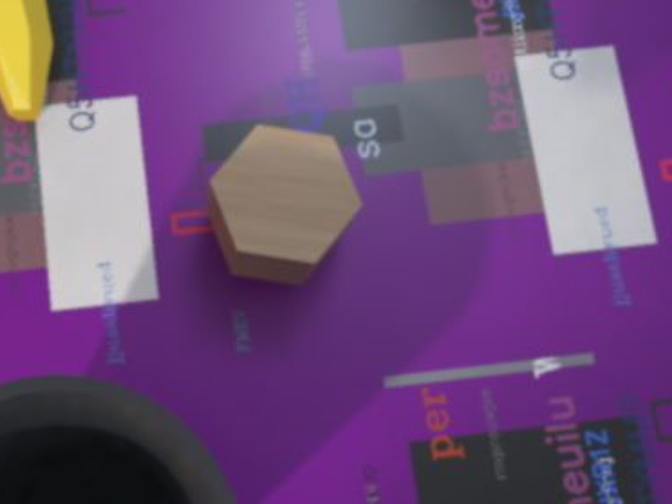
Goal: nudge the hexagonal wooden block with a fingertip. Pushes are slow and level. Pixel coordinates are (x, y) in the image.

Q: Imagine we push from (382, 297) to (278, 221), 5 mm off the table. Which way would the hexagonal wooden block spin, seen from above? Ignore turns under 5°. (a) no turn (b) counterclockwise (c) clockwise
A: a
